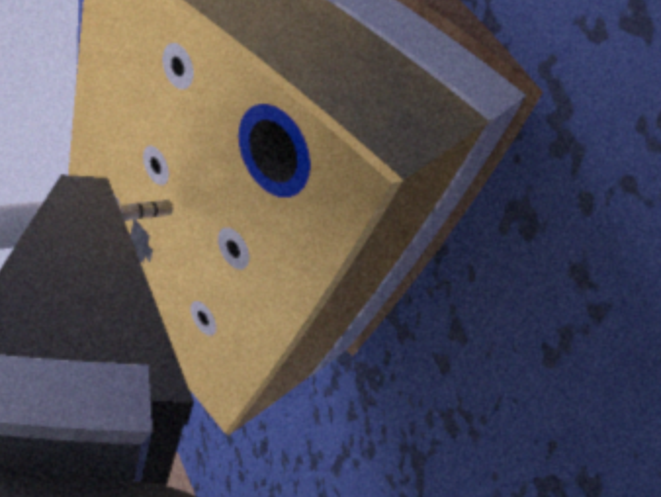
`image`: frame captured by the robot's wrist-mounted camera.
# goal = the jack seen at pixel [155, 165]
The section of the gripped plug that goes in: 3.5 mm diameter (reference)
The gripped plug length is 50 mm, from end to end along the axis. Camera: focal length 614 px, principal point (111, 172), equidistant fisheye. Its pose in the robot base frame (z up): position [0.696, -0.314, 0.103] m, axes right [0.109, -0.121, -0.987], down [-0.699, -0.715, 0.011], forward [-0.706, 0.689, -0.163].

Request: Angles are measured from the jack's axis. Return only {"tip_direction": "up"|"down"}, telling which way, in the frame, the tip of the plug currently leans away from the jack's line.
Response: {"tip_direction": "down"}
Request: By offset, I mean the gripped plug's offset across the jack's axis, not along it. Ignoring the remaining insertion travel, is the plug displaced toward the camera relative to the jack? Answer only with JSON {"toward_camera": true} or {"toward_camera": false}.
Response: {"toward_camera": true}
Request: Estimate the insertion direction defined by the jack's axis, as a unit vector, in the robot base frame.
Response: [0.00, 0.45, -0.89]
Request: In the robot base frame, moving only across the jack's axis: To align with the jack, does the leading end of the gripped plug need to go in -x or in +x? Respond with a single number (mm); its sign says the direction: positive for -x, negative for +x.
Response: -4.0
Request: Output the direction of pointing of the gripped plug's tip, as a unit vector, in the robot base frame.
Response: [-0.16, 0.25, -0.96]
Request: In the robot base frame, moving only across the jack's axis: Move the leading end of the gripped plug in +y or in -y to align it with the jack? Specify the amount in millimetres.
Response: 8.1 mm +y
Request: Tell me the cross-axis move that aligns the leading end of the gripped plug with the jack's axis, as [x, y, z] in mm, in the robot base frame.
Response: [4.0, 8.1, 4.1]
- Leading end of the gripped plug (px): (170, 207)
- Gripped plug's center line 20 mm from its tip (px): (87, 217)
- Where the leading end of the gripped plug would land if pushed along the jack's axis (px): (176, 204)
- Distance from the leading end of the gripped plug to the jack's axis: 9.9 mm
